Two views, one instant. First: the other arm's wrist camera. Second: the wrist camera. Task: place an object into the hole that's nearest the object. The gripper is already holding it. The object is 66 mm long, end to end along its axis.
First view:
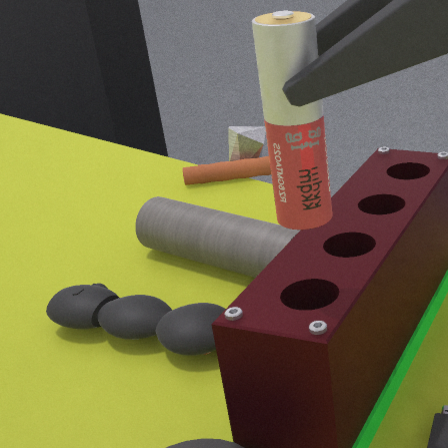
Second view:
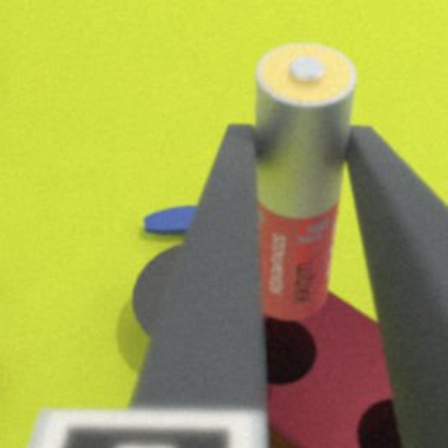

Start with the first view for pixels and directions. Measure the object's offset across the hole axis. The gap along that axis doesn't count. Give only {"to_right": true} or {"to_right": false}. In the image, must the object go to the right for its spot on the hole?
{"to_right": false}
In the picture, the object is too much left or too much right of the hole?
Too much right
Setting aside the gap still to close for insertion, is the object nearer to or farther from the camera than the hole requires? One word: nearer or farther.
farther
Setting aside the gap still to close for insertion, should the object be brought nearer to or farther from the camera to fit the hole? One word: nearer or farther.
nearer
